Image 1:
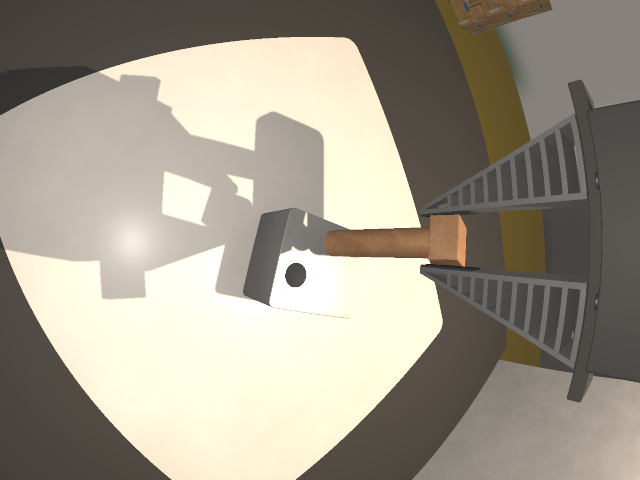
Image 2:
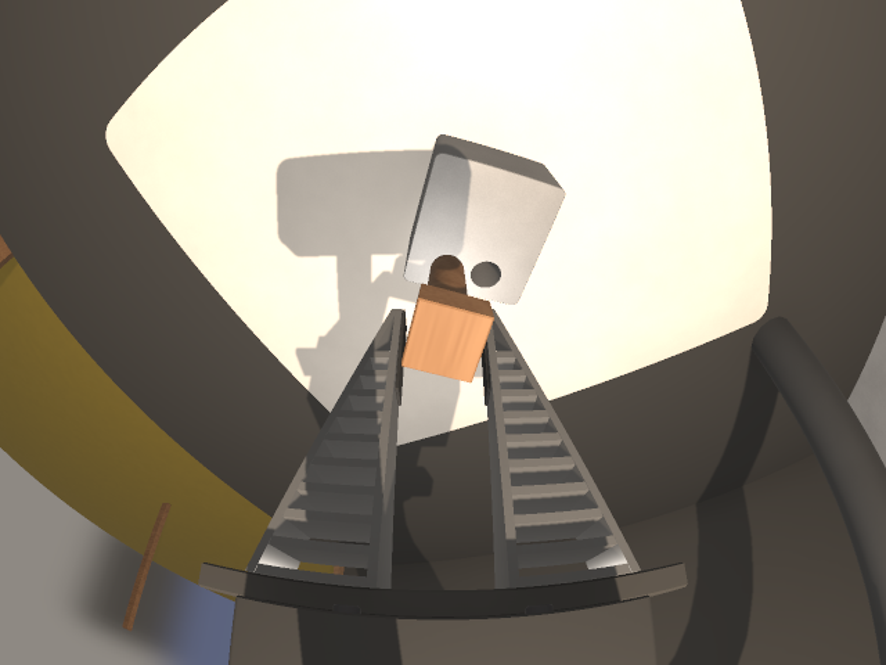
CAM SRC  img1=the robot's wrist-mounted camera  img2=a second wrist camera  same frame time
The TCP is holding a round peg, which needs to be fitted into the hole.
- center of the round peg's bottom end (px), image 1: (332, 243)
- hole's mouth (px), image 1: (295, 275)
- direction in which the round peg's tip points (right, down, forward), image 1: [-0.79, 0.01, 0.61]
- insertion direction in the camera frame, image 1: [-0.60, 0.00, 0.80]
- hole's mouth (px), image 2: (485, 274)
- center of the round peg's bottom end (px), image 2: (447, 271)
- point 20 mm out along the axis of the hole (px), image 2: (489, 296)
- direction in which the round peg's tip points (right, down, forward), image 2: [0.01, -0.40, 0.92]
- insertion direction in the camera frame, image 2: [0.00, -0.64, 0.77]
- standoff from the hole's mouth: 19.3 mm
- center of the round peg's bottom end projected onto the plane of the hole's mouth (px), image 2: (446, 251)
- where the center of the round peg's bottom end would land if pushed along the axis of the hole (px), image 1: (313, 243)

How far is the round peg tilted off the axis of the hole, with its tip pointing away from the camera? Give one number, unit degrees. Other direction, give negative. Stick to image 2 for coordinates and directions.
15.8

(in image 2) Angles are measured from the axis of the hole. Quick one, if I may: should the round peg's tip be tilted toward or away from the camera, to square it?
Toward

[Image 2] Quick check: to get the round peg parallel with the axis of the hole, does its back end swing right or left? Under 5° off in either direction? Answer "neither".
neither

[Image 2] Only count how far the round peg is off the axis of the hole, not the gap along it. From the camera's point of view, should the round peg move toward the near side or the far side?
Toward the far side.

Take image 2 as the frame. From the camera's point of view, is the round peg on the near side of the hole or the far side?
The near side.
